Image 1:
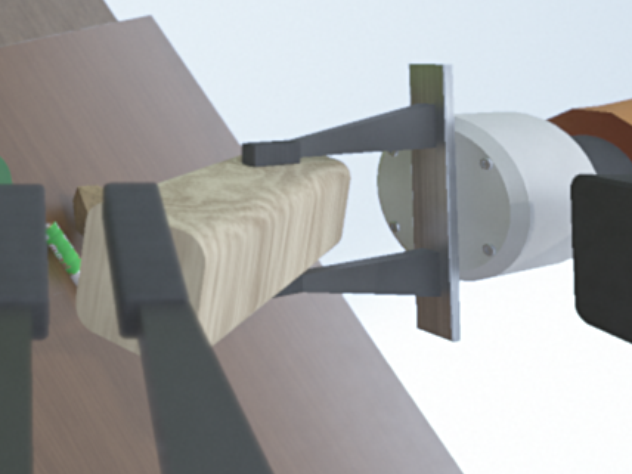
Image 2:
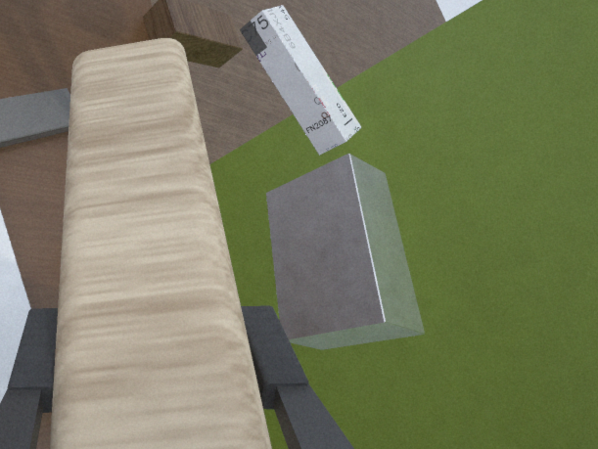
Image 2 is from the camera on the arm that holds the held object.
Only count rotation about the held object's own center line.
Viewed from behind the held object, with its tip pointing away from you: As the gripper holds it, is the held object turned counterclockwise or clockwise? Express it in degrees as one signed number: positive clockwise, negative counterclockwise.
-10
